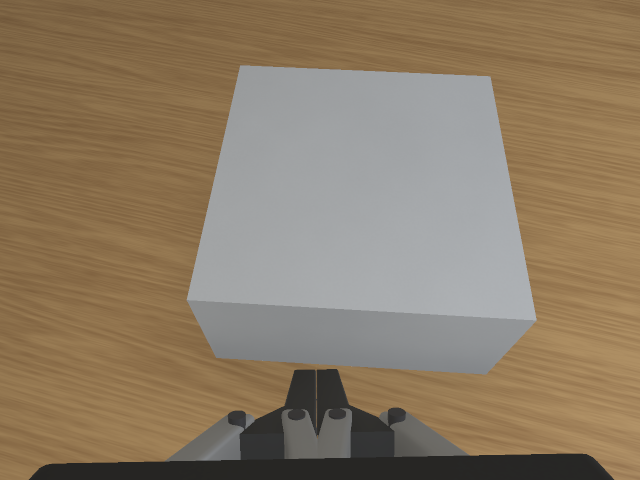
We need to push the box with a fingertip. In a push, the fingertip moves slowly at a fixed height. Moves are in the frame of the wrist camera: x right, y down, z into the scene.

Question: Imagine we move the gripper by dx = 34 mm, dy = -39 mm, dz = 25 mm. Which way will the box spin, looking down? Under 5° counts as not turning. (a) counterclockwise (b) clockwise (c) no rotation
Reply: a

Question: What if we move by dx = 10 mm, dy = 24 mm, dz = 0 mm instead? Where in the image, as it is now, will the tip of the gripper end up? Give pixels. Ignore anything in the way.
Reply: (346, 471)

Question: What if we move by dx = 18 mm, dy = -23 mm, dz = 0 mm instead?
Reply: (373, 325)

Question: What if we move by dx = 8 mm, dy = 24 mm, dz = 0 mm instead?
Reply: (340, 473)

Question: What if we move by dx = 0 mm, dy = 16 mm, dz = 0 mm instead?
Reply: (316, 448)

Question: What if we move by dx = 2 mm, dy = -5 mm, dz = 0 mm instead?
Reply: (322, 381)

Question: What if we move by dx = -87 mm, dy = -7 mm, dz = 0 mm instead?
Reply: (48, 375)
